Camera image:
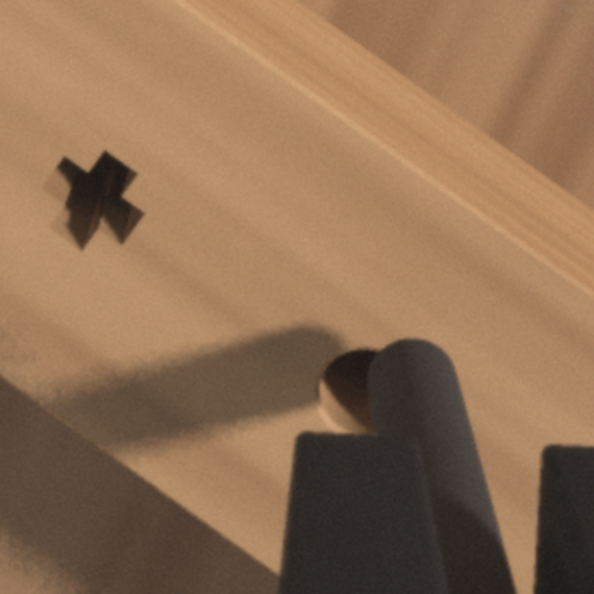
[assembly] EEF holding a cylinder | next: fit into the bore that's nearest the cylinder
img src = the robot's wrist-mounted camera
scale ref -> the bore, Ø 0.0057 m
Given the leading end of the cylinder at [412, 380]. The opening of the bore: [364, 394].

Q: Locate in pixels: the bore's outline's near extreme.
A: [357, 351]

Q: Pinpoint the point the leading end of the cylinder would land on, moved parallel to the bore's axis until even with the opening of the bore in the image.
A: [405, 344]

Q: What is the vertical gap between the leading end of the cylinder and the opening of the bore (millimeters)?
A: 5.0

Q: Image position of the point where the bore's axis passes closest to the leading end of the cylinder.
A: [369, 432]

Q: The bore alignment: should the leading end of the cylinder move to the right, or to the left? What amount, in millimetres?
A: 3.1 mm left

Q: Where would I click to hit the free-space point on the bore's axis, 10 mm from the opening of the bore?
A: [374, 474]

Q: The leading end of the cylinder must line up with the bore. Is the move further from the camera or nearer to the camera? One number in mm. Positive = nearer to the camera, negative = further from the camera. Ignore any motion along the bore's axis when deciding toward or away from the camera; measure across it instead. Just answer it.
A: -2.9

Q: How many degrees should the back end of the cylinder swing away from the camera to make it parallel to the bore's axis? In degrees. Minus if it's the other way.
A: -3

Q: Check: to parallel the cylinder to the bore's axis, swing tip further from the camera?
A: yes

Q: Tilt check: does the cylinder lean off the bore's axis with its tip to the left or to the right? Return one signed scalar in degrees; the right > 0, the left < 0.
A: -1

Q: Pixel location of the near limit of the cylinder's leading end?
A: [405, 338]
